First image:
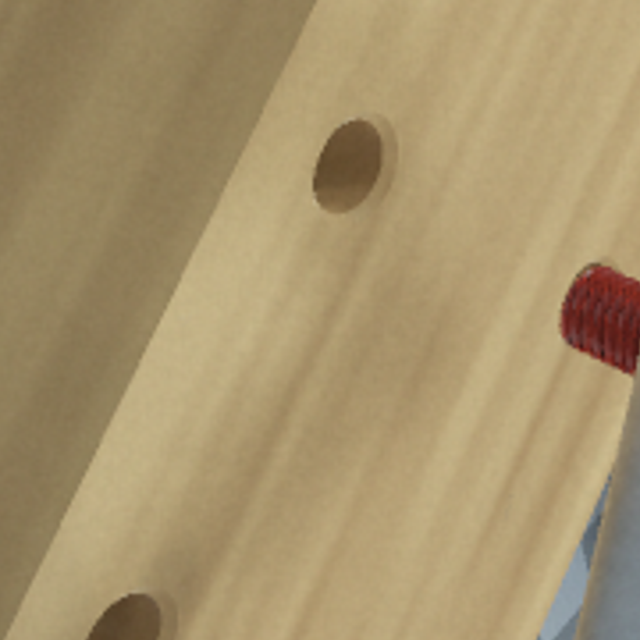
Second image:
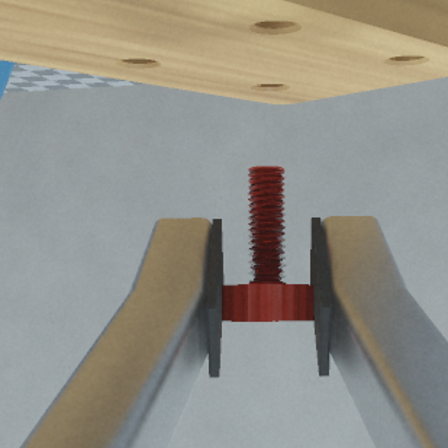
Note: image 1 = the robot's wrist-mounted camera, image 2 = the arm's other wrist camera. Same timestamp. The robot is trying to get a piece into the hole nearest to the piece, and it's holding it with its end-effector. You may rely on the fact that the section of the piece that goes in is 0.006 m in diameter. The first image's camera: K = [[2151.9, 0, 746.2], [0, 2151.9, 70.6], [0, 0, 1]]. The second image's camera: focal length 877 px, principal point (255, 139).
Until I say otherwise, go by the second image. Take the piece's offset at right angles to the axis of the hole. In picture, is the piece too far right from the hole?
No
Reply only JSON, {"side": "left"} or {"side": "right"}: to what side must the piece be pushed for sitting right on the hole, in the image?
{"side": "right"}
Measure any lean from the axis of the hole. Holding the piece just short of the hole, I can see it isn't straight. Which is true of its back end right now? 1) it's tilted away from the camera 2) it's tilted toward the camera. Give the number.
2
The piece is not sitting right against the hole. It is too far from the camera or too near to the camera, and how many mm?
Too near to the camera, by 3 mm.
